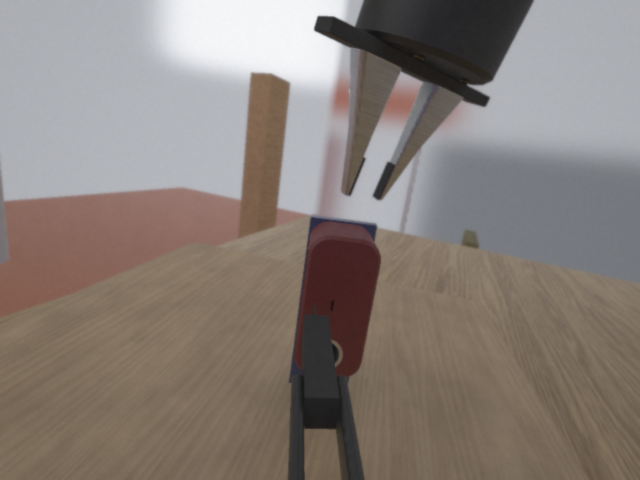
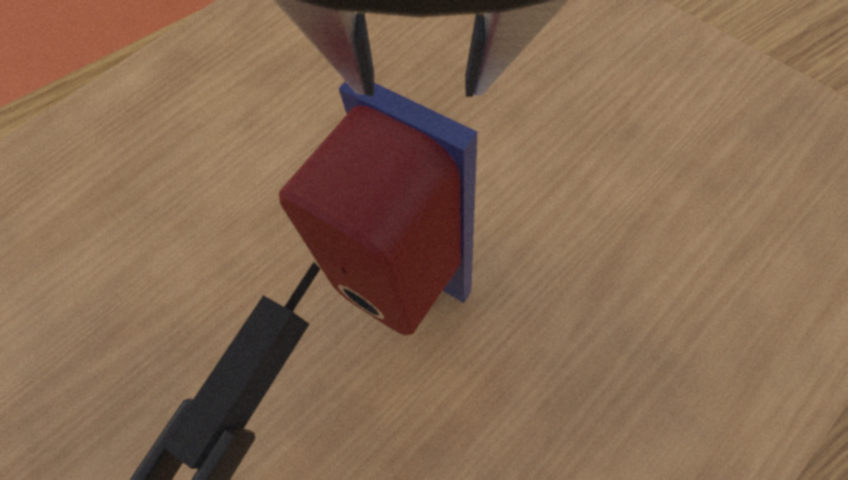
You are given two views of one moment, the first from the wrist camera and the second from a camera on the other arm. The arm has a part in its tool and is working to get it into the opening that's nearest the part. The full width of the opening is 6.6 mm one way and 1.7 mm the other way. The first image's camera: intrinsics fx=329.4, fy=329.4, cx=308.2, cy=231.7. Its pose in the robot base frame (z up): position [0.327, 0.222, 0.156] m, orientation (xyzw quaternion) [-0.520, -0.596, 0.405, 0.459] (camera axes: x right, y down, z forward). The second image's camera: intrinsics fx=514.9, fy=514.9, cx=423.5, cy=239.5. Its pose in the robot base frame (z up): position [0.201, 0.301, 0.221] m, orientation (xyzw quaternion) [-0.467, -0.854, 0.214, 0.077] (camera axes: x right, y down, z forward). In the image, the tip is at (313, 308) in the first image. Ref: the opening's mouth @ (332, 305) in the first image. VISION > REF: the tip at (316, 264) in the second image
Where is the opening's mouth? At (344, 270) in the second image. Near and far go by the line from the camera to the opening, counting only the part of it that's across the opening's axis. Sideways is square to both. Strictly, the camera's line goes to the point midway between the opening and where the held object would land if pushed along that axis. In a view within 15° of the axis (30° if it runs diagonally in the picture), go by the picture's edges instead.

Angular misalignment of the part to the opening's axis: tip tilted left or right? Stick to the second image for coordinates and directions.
Left
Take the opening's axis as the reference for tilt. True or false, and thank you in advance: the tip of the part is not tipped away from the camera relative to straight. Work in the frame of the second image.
True
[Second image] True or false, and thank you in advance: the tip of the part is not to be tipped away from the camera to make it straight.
False
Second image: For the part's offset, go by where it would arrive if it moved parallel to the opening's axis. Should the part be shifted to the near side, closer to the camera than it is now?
Yes
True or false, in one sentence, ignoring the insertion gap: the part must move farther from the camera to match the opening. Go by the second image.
False, it must not move farther from the camera.
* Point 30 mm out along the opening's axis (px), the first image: (334, 337)
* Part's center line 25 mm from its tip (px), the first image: (315, 339)
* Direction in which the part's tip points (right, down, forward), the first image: [-0.02, -0.32, 0.95]
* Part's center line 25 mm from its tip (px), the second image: (270, 334)
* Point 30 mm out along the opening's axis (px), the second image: (280, 352)
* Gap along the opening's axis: 2.6 mm
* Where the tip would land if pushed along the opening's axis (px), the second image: (321, 258)
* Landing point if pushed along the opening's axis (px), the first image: (313, 306)
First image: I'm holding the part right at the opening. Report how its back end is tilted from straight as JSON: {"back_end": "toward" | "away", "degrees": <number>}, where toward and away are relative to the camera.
{"back_end": "away", "degrees": 5}
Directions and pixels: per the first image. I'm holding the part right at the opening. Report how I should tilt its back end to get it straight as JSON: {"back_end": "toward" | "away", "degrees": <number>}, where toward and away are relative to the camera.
{"back_end": "toward", "degrees": 5}
